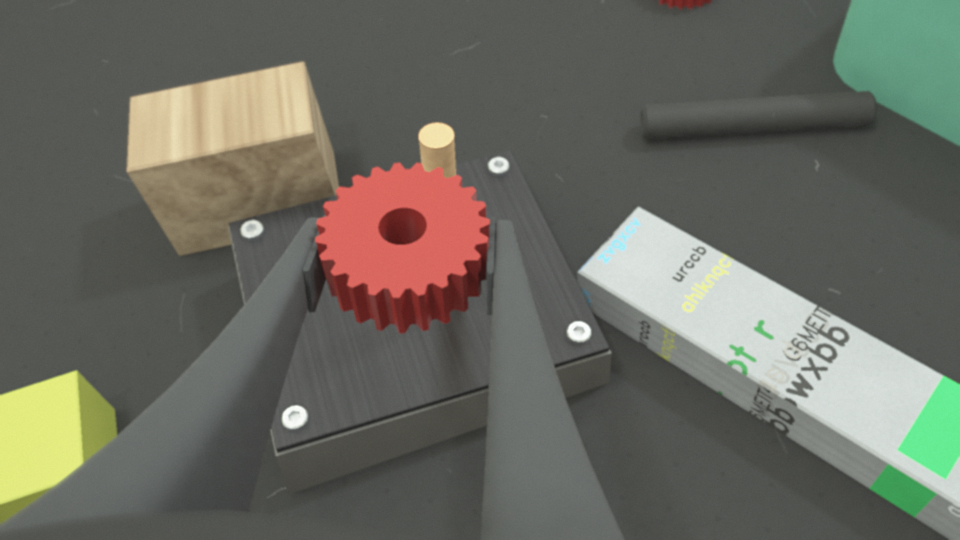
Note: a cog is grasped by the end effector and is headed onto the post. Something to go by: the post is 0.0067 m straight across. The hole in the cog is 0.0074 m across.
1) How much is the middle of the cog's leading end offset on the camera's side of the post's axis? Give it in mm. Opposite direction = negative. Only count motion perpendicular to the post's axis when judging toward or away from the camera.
35.2

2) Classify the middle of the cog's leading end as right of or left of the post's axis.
left

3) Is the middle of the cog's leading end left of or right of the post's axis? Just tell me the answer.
left
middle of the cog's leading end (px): [407, 263]
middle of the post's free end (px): [436, 135]
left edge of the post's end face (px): [418, 137]
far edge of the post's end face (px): [434, 123]
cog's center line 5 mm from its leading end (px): [405, 244]
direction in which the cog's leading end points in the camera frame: [0.02, 0.60, 0.80]
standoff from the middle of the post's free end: 6.8 mm
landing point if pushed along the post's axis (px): [411, 288]
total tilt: 0 deg
